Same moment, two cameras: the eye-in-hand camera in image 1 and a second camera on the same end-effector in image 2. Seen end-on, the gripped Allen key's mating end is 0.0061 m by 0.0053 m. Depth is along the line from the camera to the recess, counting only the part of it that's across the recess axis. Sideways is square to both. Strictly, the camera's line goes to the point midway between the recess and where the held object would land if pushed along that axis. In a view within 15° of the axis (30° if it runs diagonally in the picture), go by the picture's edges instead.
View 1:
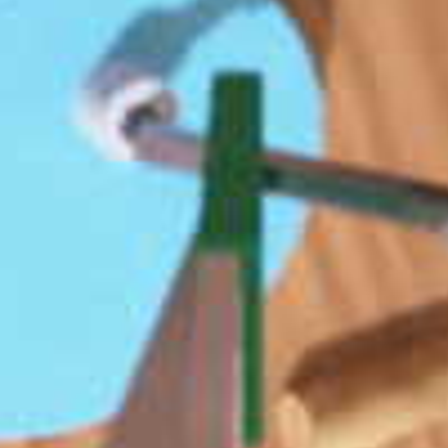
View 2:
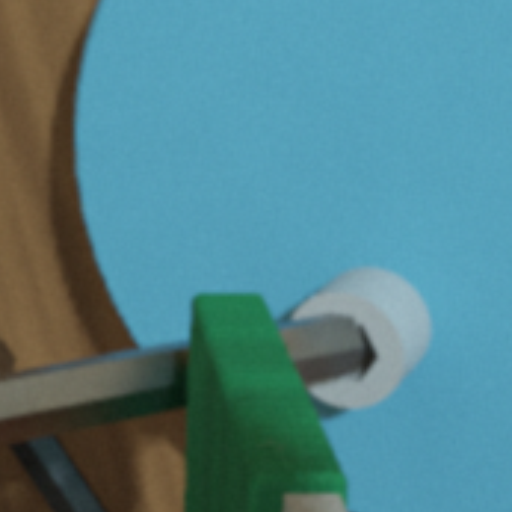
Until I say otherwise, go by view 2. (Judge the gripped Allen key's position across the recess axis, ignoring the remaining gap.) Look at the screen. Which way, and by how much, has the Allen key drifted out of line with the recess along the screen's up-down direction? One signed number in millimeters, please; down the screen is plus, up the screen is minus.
-1.7 mm

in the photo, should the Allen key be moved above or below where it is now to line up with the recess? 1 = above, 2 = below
2

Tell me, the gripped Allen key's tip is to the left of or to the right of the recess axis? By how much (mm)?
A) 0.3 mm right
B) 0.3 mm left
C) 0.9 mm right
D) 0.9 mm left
C

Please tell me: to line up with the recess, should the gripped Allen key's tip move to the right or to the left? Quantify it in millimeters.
0.9 mm left

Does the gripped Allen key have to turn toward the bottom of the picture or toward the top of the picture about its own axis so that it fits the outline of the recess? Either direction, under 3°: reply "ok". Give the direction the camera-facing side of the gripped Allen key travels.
down

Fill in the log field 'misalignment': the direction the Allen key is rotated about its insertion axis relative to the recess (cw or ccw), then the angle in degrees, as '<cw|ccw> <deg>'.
ccw 13
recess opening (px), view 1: [140, 122]
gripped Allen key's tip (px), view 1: [141, 142]
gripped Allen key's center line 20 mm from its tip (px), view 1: [283, 174]
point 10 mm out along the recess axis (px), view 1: [176, 156]
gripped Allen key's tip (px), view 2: [347, 341]
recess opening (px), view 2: [343, 350]
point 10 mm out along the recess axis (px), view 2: [305, 387]
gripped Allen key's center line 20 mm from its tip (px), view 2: [159, 378]
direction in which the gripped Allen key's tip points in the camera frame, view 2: [0.91, -0.13, 0.39]
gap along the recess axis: 1.9 mm
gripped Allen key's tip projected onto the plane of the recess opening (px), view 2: [354, 335]
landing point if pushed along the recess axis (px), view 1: [134, 136]
